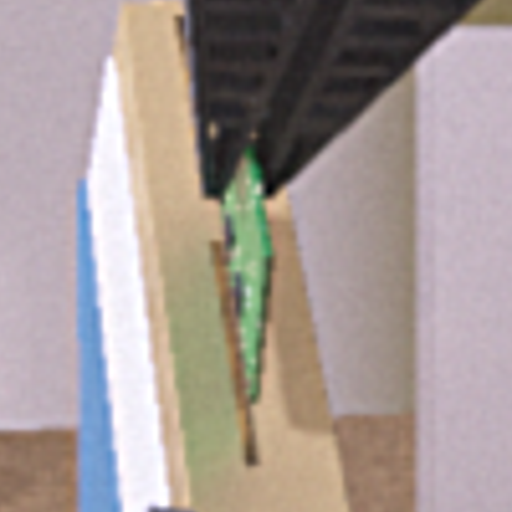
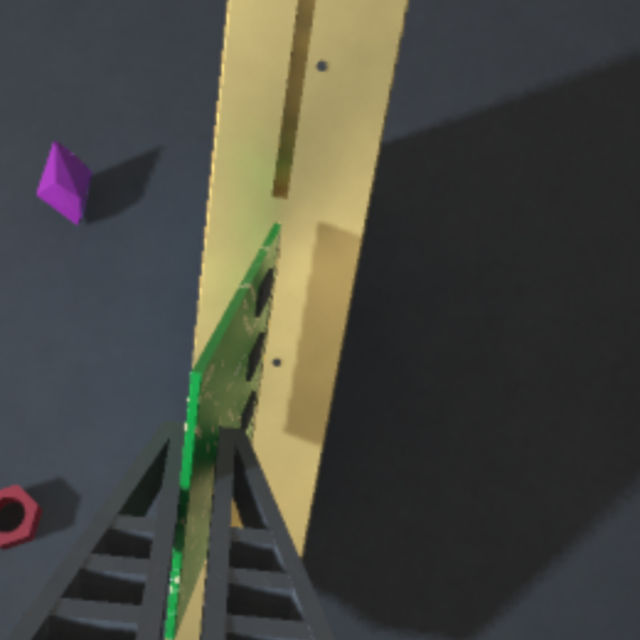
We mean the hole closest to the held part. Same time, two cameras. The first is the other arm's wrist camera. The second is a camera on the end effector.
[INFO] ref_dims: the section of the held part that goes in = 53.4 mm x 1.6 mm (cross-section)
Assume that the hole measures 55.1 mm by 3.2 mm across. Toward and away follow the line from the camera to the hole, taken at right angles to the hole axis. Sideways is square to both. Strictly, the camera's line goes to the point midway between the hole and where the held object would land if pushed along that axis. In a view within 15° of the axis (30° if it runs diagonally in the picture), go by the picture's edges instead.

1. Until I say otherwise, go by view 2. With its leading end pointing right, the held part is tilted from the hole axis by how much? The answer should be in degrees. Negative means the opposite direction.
8.1
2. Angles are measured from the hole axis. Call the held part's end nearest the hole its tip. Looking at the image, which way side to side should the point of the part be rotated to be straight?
Left
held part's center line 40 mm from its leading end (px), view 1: (243, 184)
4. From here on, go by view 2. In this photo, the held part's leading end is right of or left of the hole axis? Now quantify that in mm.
right, 0.5 mm
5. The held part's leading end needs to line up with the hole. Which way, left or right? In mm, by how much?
left, 0.5 mm
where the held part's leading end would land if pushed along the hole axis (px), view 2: (265, 321)
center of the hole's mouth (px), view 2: (257, 358)
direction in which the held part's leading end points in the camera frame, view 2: [0.24, -0.42, 0.88]
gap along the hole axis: 7.2 mm
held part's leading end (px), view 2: (262, 338)
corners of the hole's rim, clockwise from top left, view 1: (209, 240), (224, 239), (261, 466), (245, 467)
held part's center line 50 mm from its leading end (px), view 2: (193, 492)
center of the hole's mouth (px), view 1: (234, 348)
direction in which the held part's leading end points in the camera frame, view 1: [0.12, 0.56, 0.82]
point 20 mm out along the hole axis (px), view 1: (251, 299)
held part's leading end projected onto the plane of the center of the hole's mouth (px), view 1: (230, 308)
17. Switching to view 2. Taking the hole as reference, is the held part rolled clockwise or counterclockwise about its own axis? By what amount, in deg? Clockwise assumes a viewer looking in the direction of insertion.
0.0°
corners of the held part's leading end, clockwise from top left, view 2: (274, 225), (282, 226), (252, 438), (245, 436)
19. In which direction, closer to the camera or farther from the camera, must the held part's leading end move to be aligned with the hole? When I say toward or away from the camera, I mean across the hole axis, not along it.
farther
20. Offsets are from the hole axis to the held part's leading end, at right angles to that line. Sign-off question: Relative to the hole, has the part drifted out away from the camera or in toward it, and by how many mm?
In toward the camera, 9.8 mm
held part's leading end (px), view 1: (236, 291)
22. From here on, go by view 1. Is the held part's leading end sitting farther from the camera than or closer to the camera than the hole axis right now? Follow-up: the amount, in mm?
farther, 9.2 mm
